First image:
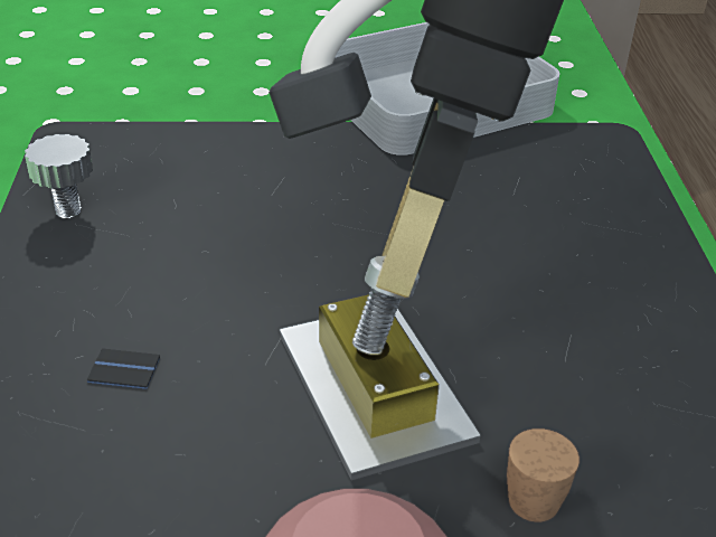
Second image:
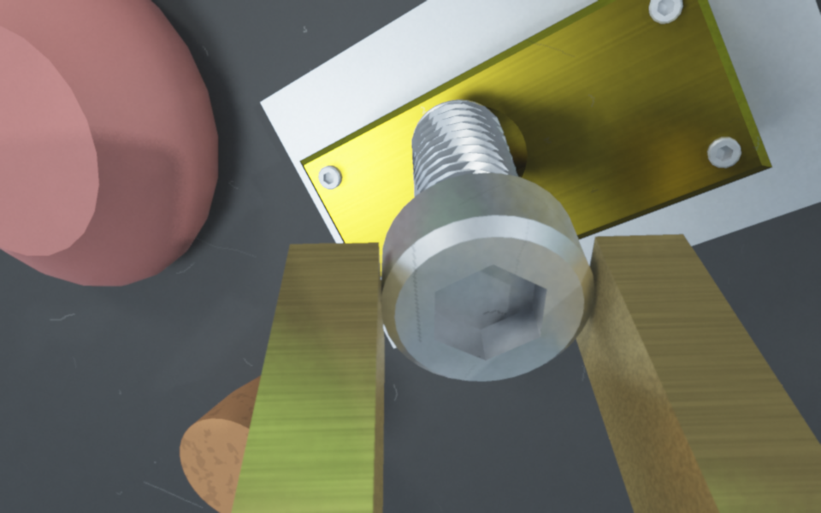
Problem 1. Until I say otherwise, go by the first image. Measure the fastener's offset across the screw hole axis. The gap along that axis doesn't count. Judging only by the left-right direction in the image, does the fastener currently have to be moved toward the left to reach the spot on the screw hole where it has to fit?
No

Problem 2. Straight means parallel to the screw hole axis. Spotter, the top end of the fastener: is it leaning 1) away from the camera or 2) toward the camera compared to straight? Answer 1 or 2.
1

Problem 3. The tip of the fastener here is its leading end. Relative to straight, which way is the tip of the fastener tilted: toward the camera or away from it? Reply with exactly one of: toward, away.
toward

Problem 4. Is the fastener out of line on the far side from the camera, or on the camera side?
On the camera side, 2.9 mm.

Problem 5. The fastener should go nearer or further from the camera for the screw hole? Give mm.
Further, 2.9 mm.

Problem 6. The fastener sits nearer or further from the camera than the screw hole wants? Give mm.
Nearer, 2.9 mm.

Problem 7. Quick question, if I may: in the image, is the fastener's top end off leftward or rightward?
It is off 16° rightward.

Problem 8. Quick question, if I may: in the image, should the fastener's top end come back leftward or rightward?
It should come back 16° leftward.

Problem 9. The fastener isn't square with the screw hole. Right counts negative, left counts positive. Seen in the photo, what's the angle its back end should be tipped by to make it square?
16°
